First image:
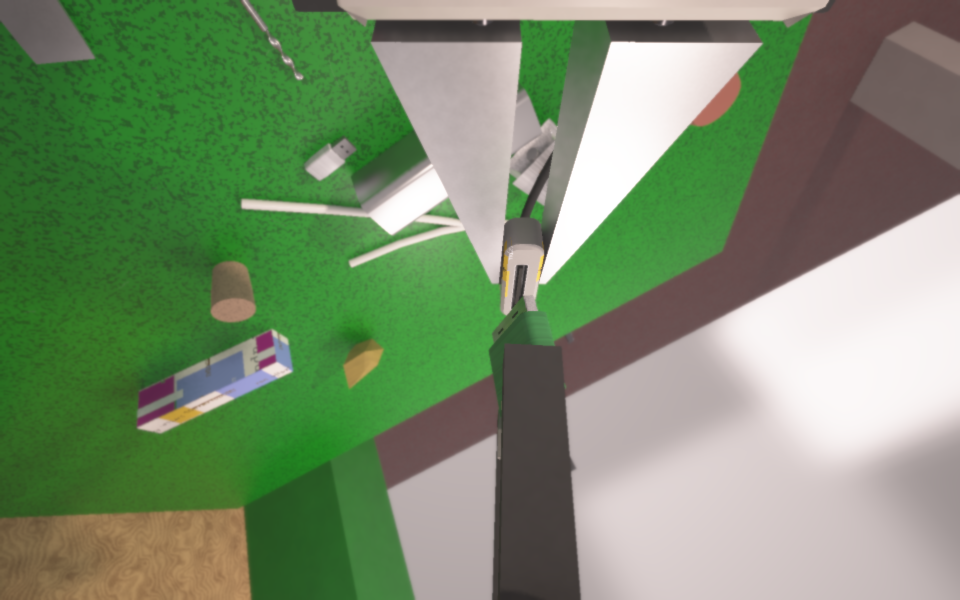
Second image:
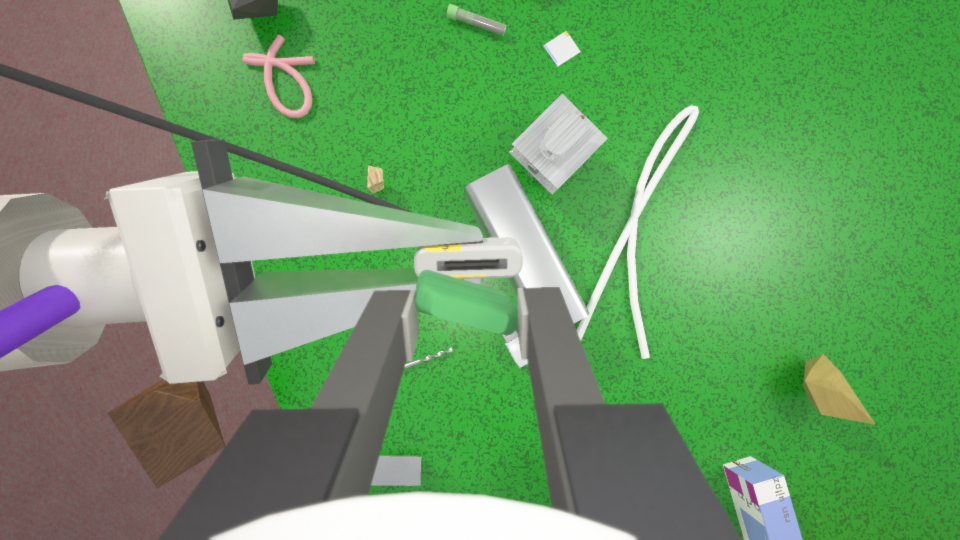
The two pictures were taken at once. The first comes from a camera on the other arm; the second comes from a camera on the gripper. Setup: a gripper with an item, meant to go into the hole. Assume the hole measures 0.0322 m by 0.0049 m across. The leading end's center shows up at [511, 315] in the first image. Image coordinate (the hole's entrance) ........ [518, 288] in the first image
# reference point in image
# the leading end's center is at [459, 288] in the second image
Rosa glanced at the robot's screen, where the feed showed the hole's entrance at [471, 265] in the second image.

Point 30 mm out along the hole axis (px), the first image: [522, 350]
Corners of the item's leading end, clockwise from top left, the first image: [523, 294], [534, 295], [501, 333], [491, 333]
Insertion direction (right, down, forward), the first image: [0.00, -0.82, 0.57]
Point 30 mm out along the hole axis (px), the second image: [472, 289]
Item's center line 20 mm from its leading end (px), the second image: [464, 299]
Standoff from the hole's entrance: 17.2 mm
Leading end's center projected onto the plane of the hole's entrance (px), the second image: [460, 274]
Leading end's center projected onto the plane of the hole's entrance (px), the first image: [509, 281]

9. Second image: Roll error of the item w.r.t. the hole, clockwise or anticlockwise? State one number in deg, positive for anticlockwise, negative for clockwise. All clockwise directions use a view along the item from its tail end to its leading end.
-20

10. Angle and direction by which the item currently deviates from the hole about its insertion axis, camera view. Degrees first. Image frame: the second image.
20° clockwise

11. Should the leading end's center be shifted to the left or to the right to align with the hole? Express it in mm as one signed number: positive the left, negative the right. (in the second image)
-5.2

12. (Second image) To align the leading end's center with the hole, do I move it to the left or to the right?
Right

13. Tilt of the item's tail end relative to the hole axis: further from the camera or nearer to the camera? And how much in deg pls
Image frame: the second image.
9° nearer

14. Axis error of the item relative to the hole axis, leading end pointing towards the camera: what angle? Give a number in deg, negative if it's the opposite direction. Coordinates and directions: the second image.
-9

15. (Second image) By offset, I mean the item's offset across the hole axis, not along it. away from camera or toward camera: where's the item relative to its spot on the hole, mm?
away from camera, 4.6 mm

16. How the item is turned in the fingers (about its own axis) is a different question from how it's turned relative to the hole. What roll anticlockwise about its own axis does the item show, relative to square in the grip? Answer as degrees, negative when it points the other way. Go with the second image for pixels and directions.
-19

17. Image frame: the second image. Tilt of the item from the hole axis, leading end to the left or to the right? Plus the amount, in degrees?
6° left

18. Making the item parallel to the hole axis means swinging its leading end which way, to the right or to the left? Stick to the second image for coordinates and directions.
Right
